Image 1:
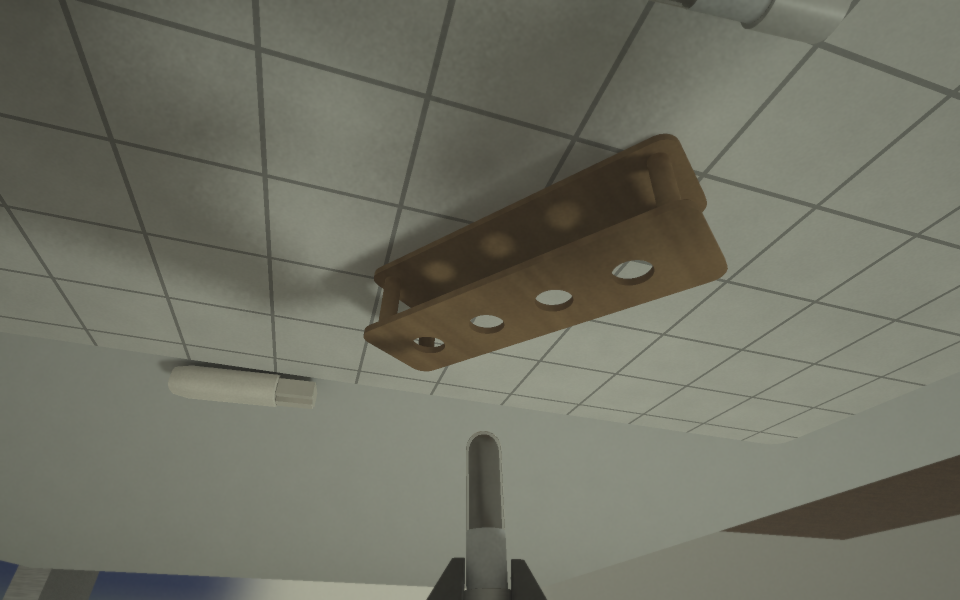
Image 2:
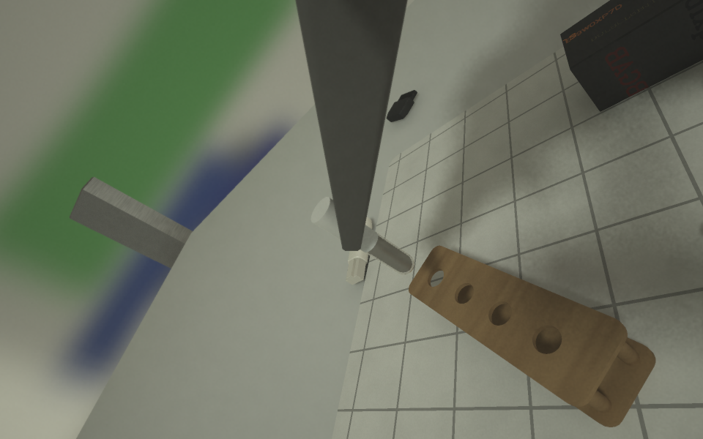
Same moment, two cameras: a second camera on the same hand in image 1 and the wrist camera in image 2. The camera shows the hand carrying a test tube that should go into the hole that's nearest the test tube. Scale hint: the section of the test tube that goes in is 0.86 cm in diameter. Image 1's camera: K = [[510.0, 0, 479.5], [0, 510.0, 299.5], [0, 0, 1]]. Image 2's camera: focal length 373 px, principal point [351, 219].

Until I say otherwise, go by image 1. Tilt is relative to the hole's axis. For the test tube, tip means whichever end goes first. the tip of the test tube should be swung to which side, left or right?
right

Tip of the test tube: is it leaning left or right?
Left.

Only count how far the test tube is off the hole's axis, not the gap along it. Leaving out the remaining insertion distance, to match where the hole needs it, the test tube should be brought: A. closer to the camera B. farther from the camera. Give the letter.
A

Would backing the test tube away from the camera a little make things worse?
Yes
